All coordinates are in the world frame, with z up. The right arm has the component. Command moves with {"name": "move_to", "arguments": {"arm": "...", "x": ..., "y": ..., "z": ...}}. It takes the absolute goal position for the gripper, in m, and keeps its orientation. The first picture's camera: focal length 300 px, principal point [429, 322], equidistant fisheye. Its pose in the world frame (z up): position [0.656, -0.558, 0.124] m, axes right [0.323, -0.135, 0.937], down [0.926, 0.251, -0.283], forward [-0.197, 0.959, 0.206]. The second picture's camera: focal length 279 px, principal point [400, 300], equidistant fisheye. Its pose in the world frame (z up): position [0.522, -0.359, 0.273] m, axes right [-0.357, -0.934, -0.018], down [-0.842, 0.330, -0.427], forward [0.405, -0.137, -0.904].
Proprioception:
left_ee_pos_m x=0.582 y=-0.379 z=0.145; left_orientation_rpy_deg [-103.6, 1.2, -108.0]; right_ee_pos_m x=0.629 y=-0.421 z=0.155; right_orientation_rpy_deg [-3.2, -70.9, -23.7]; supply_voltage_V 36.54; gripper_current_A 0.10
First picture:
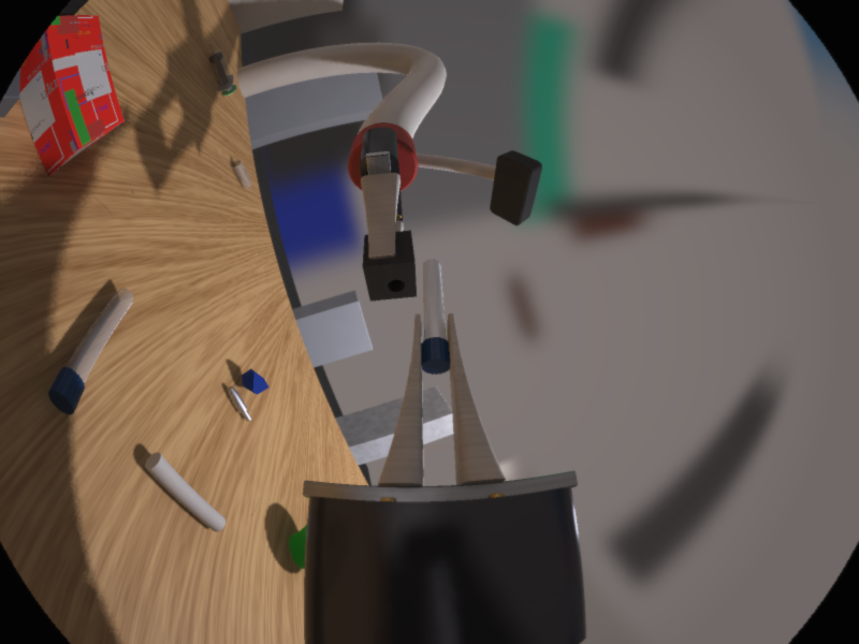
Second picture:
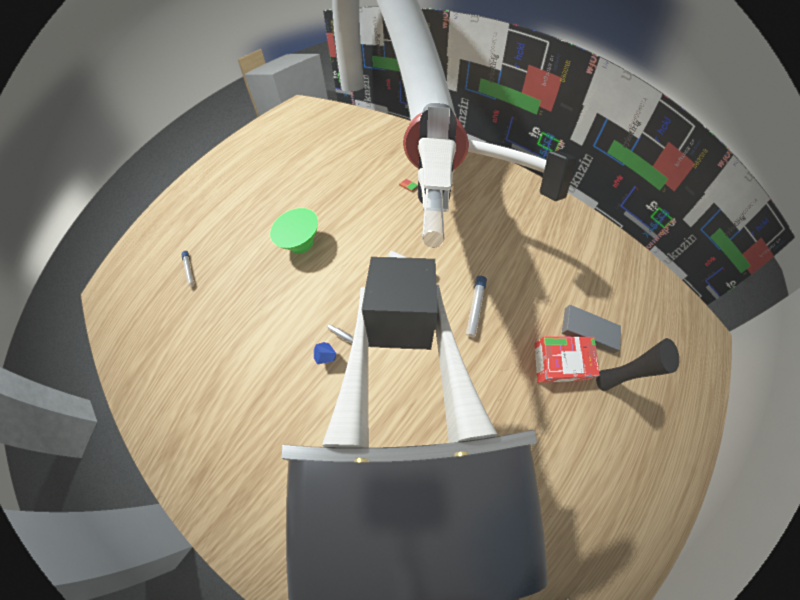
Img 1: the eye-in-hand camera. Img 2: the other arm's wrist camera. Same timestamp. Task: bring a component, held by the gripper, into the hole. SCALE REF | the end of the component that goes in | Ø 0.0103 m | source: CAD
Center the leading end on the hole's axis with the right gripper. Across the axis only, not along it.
{"name": "move_to", "arguments": {"arm": "right", "x": 0.631, "y": -0.403, "z": 0.133}}
